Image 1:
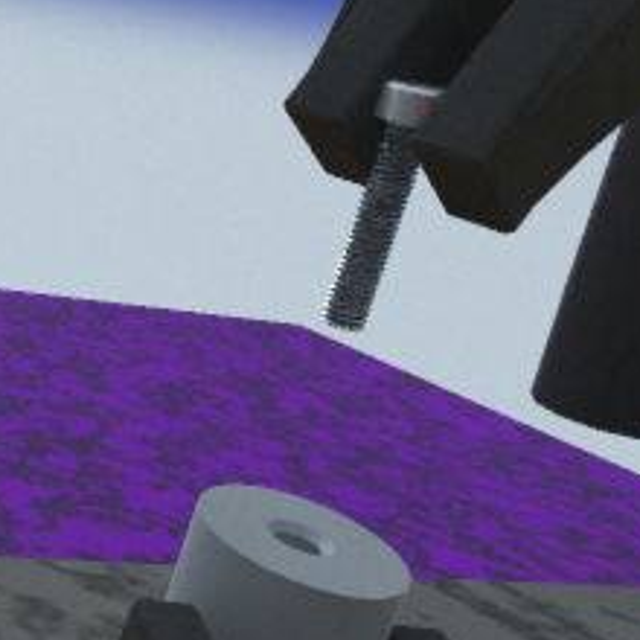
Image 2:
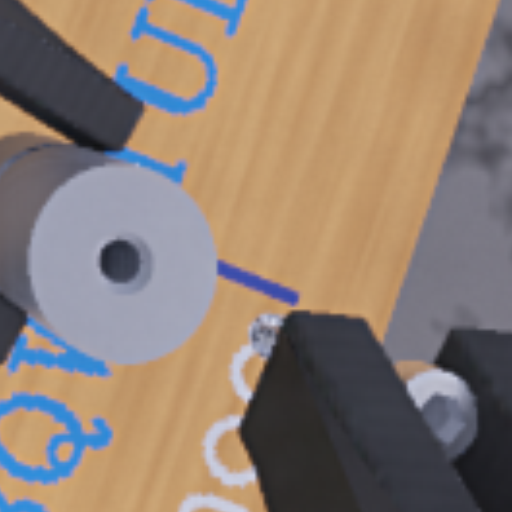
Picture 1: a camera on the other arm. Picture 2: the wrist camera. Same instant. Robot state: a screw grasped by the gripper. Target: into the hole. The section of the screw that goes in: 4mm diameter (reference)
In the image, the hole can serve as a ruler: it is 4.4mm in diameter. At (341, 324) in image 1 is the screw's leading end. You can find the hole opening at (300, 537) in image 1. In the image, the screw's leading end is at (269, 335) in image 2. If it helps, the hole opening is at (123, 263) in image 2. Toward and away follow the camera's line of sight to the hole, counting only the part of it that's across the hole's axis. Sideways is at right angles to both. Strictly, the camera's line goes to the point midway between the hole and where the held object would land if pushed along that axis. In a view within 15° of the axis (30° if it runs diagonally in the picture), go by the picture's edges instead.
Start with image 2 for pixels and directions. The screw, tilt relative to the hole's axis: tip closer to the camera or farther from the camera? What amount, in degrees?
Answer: 0 deg
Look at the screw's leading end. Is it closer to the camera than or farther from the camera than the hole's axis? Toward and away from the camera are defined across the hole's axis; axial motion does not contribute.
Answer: Farther
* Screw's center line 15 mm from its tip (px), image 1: (391, 179)
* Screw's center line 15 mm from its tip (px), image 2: (369, 383)
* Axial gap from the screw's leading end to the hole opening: 21 mm
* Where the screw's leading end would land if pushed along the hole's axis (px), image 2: (162, 282)
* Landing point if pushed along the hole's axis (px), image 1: (273, 512)
